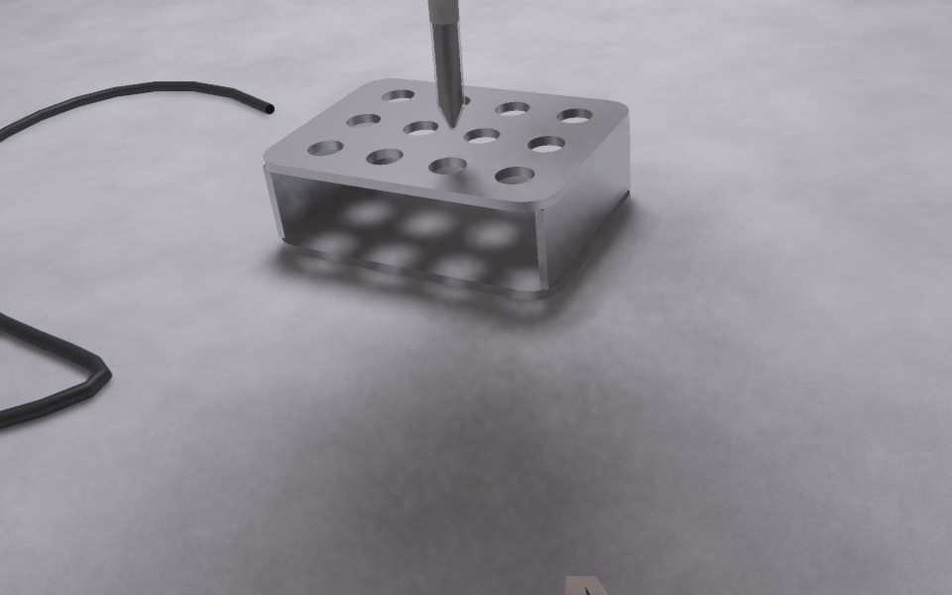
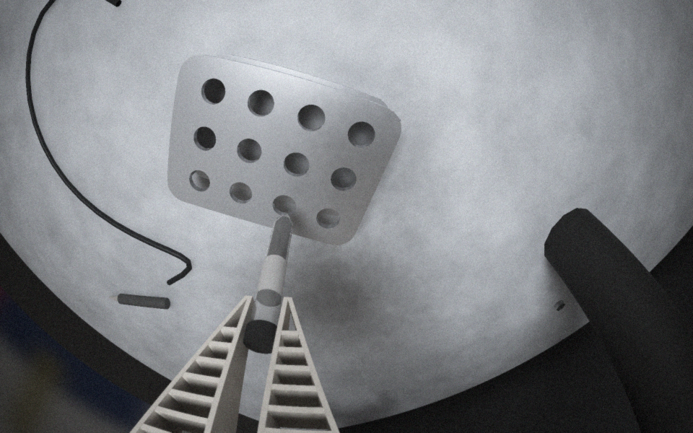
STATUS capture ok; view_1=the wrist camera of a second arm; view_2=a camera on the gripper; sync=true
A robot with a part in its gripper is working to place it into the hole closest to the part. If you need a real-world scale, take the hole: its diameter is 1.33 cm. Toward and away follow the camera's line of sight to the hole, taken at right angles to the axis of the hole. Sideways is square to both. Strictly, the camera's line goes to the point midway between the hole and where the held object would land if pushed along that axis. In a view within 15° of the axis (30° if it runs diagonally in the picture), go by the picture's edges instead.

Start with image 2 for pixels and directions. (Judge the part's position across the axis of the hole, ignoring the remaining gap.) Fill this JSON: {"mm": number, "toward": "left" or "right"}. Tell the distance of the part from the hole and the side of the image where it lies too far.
{"mm": 2.1, "toward": "right"}
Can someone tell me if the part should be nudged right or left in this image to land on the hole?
It should be nudged left.
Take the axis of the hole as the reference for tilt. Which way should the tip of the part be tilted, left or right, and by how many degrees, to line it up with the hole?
Right, 2 degrees
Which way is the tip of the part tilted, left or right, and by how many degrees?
Left, 2 degrees
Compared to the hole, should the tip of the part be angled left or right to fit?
Right.
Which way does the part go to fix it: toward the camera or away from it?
Away from the camera, 2.7 mm.
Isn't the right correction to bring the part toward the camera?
No
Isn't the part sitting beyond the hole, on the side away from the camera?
No
